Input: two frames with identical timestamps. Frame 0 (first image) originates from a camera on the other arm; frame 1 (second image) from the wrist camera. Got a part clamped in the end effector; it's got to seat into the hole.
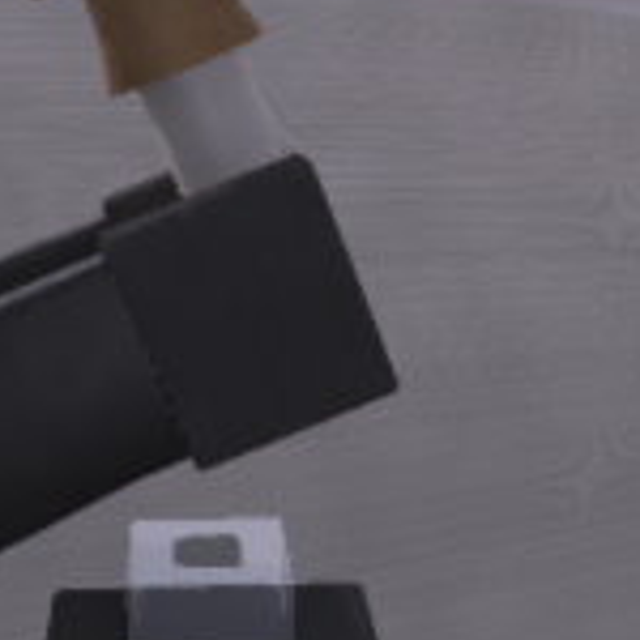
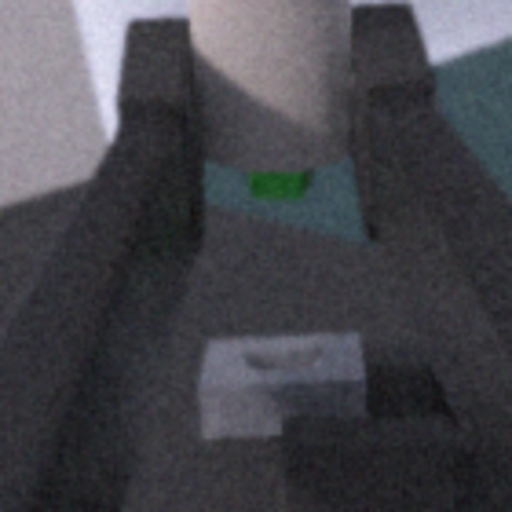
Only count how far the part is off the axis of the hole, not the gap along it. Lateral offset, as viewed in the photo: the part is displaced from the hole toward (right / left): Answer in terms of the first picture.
Right

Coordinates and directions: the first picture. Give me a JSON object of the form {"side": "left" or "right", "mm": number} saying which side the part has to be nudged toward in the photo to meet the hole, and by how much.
{"side": "left", "mm": 11}

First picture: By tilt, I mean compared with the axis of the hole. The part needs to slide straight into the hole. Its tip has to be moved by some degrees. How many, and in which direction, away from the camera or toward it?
2 degrees, toward the camera.

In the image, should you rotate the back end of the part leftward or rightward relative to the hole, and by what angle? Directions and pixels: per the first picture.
Rightward, 21°

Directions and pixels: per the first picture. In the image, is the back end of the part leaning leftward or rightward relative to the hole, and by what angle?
Leftward, 21°

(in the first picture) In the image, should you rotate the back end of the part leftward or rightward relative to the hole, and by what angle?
Rightward, 21°
